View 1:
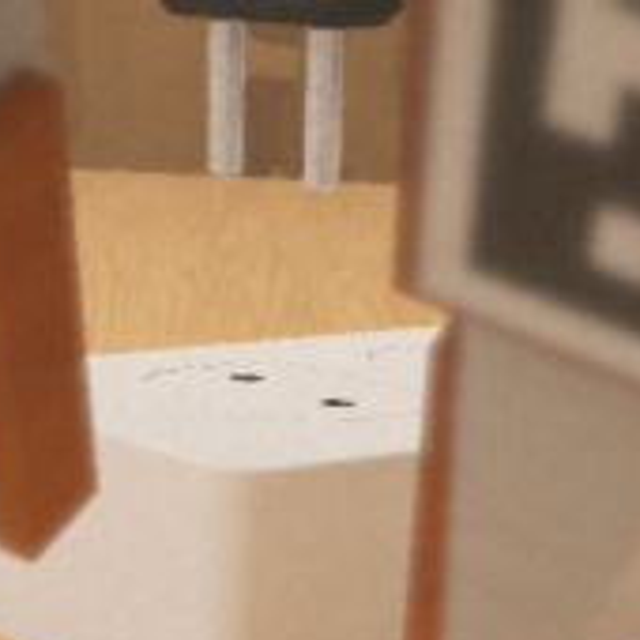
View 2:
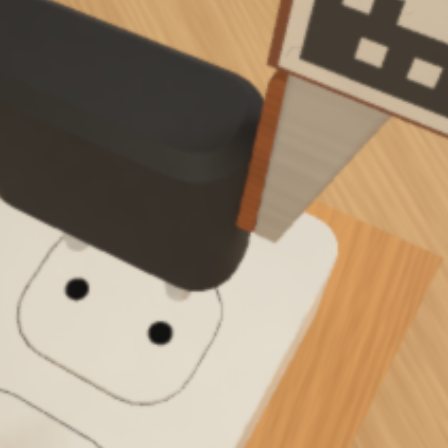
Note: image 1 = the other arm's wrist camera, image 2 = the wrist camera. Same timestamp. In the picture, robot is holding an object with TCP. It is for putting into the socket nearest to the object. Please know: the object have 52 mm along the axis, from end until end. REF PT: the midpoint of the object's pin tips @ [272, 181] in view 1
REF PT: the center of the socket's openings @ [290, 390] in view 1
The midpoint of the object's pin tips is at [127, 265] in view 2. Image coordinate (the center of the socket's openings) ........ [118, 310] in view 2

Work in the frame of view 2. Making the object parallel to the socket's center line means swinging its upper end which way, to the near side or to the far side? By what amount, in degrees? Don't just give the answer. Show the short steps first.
If it were straight, the object would be seen about 23° from end-on
It's seen about 24° from end-on
Its upper end leans 24 - 23 = 1° to the far side, so its leading end points to the near side
=> 1° to the near side

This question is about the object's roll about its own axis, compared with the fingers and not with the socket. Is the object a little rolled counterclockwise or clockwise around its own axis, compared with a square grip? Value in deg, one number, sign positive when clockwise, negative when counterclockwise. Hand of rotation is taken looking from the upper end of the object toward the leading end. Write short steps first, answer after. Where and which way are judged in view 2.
Across its leading end, its midline runs from [68, 236] to [190, 295]
Square in the fingers, that would run from [68, 234] to [189, 296]
So it's rolled about 1° counterclockwise
=> -1

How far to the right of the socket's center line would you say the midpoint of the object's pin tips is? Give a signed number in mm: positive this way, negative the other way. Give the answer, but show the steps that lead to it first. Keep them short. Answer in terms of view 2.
Leading end at [127, 265], socket at [118, 310]
Gap along the axis ≈ 25.5 mm
Pushed straight in, it lands at [139, 314]
Its miss has a component of 20.0 px right
Scale that way ≈ 5.14 px/mm
Offset = 20.0 / 5.14 = 3.9 mm
=> 3.9

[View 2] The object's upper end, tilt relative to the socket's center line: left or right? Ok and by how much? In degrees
2° right

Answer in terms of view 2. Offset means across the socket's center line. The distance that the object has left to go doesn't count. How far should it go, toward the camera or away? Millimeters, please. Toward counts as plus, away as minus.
-2.1 mm

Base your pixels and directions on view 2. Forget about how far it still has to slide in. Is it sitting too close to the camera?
Yes
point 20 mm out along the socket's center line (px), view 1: [299, 230]
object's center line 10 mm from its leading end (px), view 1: [273, 96]
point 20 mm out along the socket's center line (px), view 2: [105, 272]
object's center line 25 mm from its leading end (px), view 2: [114, 190]
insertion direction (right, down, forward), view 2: [0.11, 0.37, 0.92]
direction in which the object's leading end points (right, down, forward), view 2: [0.09, 0.40, 0.91]
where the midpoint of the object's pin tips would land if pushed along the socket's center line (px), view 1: [263, 385]
